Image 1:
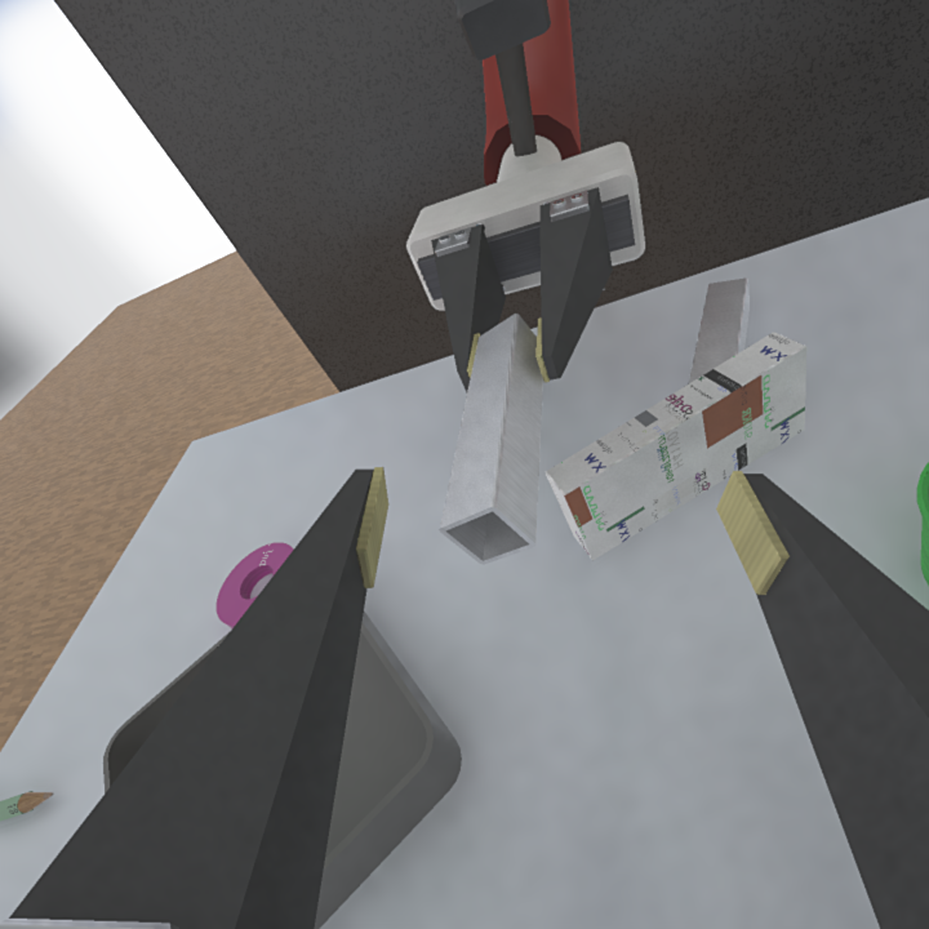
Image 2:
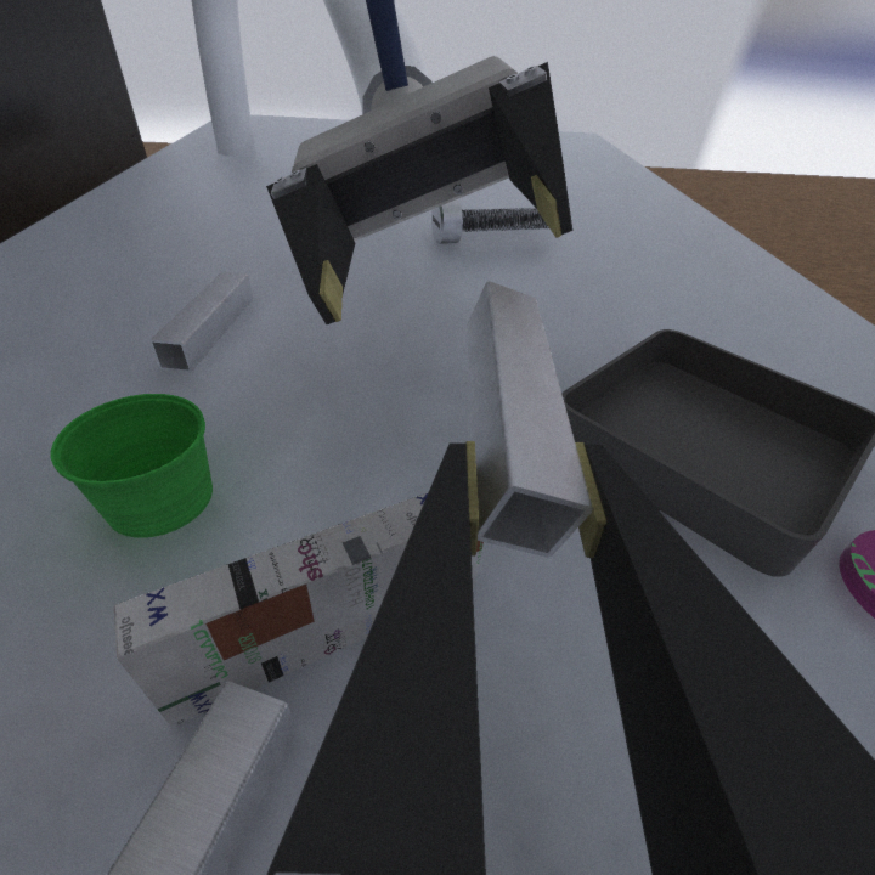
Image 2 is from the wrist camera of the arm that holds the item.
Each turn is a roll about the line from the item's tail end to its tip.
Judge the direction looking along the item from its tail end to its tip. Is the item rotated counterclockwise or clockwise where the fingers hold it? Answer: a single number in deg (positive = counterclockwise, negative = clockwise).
-20

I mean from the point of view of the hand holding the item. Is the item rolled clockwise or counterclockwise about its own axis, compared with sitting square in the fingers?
clockwise

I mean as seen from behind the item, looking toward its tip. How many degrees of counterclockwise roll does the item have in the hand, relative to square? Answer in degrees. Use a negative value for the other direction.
-20
